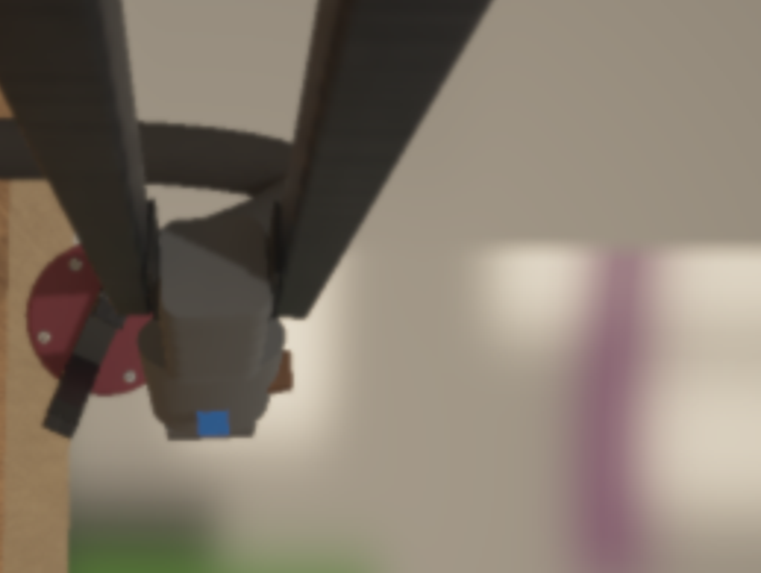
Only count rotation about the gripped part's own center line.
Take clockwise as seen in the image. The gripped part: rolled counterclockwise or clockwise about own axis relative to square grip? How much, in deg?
4 degrees counterclockwise
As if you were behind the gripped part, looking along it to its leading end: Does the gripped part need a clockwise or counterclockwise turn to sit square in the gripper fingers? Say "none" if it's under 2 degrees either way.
Clockwise
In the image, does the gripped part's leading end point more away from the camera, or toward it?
Away
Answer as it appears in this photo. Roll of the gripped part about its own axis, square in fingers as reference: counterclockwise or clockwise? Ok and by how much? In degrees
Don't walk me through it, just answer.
4 degrees counterclockwise
